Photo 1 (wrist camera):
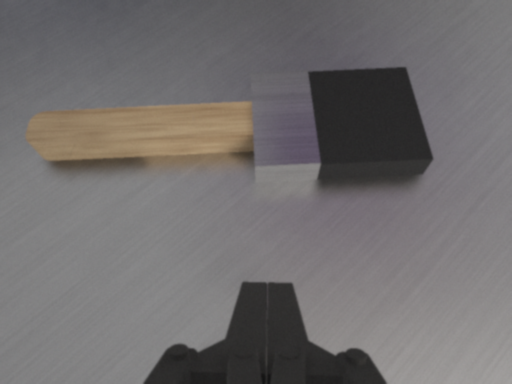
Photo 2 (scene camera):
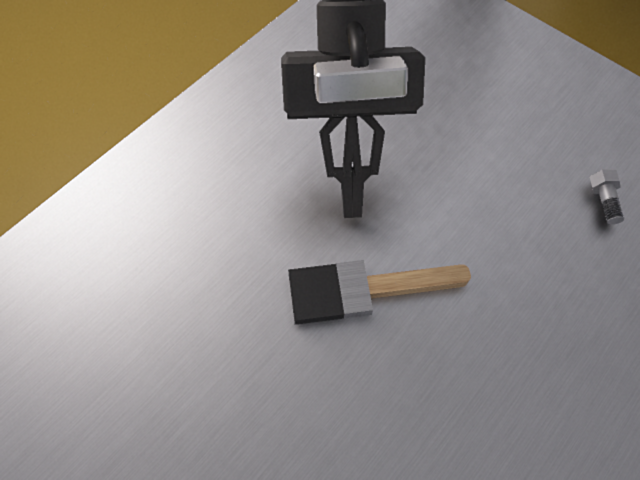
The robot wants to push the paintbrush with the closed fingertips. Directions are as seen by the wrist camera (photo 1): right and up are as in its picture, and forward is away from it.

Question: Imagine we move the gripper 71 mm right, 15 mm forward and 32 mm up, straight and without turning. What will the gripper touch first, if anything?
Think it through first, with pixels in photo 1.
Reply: Path of the gripper's tip: (267, 294) to (450, 199)
Height above the table: 9 mm to 9 mm
Nothing is in the way.
Answer: Nothing

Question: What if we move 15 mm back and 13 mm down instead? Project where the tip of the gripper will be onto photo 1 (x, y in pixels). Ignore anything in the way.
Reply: (268, 349)

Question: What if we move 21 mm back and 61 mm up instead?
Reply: (269, 103)

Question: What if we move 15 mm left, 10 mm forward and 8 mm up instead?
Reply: (224, 265)
